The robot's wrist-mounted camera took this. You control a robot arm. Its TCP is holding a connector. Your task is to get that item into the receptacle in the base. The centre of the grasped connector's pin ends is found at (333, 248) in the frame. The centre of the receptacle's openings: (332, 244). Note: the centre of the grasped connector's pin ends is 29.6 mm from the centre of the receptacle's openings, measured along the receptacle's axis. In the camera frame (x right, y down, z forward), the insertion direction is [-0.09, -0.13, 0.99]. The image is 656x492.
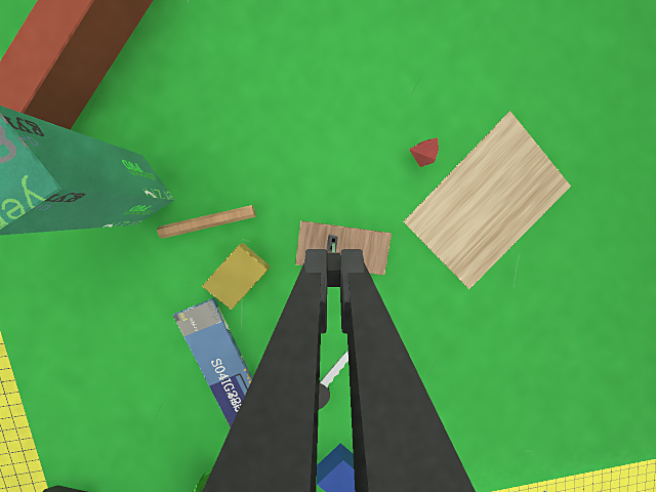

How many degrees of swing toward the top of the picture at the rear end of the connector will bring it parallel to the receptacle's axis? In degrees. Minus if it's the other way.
29

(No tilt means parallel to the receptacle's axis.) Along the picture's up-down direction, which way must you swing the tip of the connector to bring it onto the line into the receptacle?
Downward

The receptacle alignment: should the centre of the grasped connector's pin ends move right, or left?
right

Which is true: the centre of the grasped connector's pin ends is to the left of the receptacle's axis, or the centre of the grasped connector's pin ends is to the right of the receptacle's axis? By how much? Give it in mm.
2.9 mm left

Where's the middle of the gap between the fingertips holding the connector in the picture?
(333, 265)

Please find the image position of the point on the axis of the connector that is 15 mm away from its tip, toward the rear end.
(333, 267)

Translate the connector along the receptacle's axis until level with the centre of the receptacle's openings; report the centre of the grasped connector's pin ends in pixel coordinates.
(328, 242)

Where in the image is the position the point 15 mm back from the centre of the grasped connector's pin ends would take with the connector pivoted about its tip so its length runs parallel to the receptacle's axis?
(336, 253)
